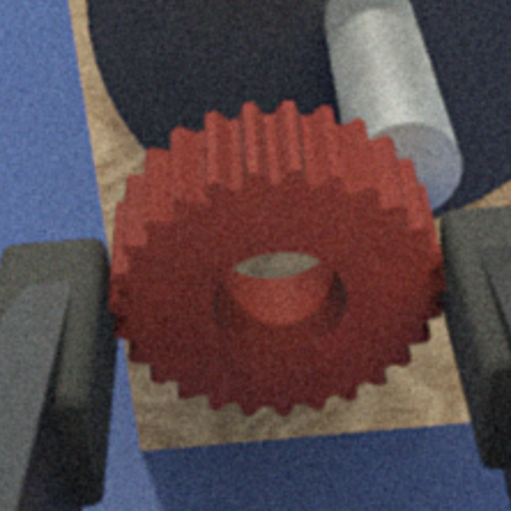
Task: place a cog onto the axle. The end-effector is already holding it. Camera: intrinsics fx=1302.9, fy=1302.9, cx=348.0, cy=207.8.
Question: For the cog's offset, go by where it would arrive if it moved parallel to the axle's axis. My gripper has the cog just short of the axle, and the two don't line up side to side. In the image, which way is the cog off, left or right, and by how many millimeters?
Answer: Left, 14 mm
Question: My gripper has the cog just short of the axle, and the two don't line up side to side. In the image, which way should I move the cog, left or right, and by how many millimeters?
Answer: Right, 14 mm
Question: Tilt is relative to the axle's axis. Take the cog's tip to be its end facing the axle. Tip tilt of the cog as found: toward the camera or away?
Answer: As found, the tip is tilted 7.8° toward the camera.
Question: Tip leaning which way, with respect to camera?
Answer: Toward the camera.
